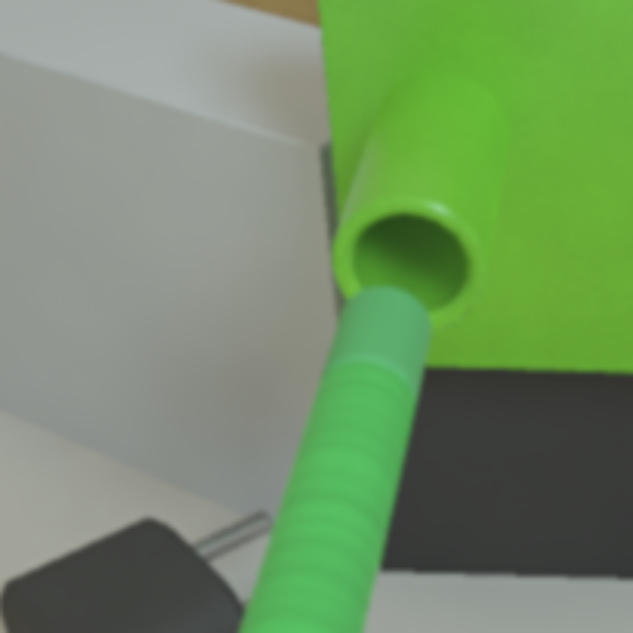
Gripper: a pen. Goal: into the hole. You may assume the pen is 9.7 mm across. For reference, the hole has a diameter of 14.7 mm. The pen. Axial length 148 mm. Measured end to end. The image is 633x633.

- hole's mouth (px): (409, 268)
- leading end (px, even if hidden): (387, 320)
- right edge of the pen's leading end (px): (422, 330)
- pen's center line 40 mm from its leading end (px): (318, 572)
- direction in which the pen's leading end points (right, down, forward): [0.02, -0.60, 0.80]
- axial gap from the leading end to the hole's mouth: 28.4 mm
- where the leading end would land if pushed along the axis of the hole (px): (419, 193)
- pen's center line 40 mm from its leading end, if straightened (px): (322, 575)

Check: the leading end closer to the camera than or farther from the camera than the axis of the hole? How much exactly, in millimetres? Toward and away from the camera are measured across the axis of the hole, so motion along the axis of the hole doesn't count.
closer, 10.8 mm

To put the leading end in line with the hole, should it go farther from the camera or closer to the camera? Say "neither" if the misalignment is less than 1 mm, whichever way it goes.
farther
